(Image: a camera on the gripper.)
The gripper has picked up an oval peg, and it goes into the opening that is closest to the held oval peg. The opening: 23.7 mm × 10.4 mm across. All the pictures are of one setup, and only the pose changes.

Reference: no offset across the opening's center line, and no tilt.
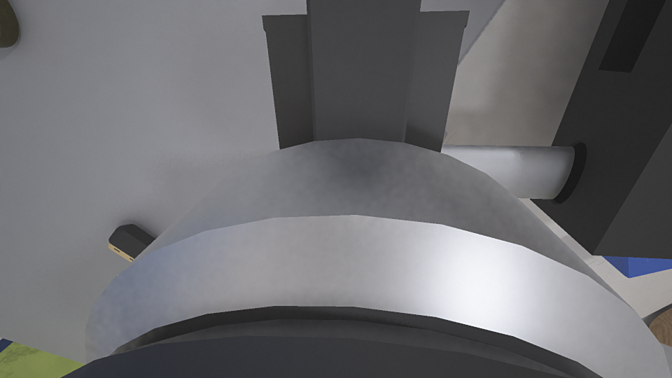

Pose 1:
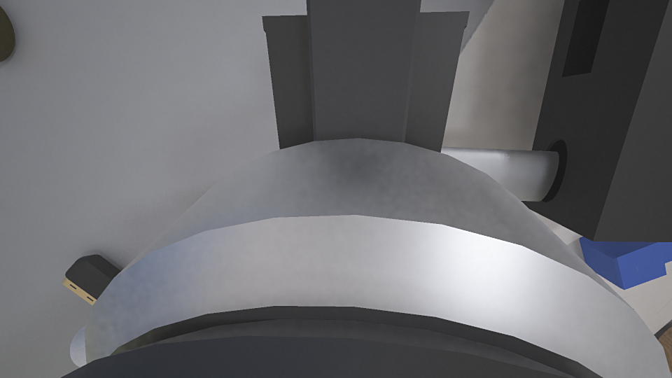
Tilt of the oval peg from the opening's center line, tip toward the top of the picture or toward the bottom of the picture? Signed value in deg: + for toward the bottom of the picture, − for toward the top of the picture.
2
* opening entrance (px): x=551, y=171
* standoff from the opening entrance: 0.6 mm

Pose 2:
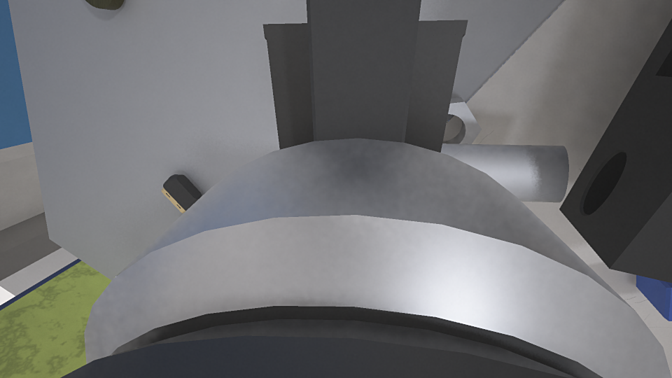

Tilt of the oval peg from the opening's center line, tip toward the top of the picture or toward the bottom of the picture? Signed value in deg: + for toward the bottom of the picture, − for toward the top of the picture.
-8
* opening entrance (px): x=601, y=184
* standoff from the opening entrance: 10.9 mm
